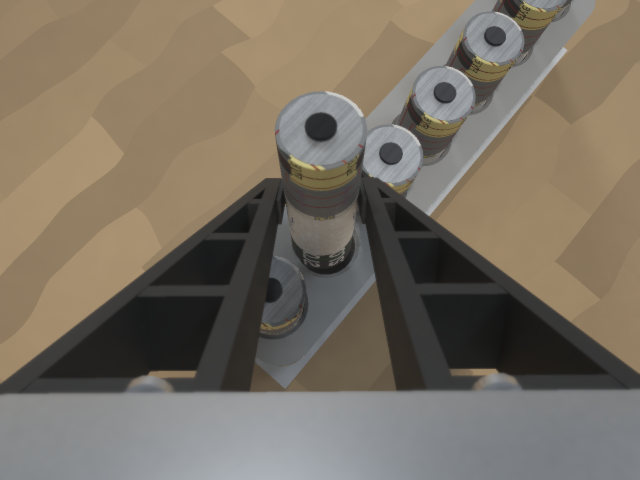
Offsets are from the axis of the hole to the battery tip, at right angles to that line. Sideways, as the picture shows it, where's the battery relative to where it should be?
Too far left
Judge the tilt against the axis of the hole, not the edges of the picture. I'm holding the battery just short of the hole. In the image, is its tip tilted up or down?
Down
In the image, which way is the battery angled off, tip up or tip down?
Tip down
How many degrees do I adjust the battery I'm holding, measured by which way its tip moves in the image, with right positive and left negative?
-3°
